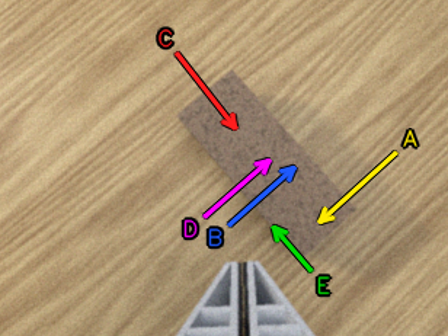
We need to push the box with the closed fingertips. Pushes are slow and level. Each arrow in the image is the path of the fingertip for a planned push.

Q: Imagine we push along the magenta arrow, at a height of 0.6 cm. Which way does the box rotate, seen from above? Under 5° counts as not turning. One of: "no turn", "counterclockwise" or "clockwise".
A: no turn
